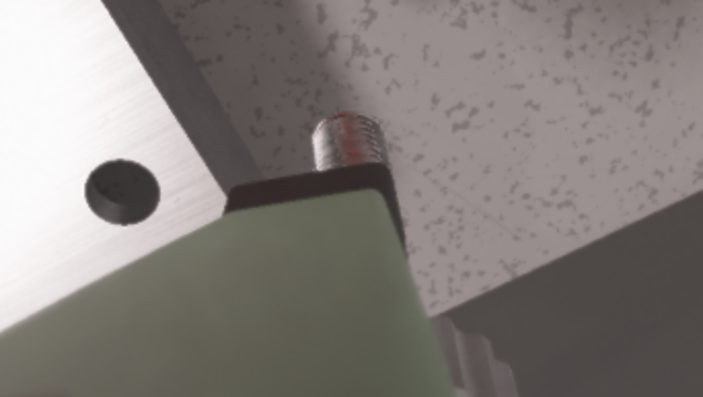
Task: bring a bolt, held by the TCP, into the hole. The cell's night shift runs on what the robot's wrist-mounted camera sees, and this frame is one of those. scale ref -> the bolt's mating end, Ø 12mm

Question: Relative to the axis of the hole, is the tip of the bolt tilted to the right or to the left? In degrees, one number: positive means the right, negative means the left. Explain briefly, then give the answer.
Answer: Tip at (350, 141)
10 mm back along its center line: (353, 173)
If it were straight, that would be at (358, 172)
The difference has a component of 5.0 px to the left
At about 6.68 px/mm, that's 5.0 / 6.68 = 0.7 mm
Its tail end leans asin(0.7 / 10) = 4° that way, so its tip points to the right
Final answer: 4

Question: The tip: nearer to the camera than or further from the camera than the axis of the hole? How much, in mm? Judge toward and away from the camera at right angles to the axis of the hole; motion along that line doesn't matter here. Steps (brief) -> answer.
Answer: Tip at (350, 141), hole at (122, 193)
Gap along the axis ≈ 0.6 mm
Pushed straight in, it lands at (349, 140)
Its miss has a component of 53.3 px nearer to the camera
Scale that way ≈ 5.42 px/mm
Offset = 53.3 / 5.42 = 9.8 mm
Final answer: Nearer, 9.8 mm

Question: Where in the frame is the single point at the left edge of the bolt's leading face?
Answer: (313, 139)

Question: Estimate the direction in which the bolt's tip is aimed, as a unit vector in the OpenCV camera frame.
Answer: [-0.04, -0.68, 0.73]
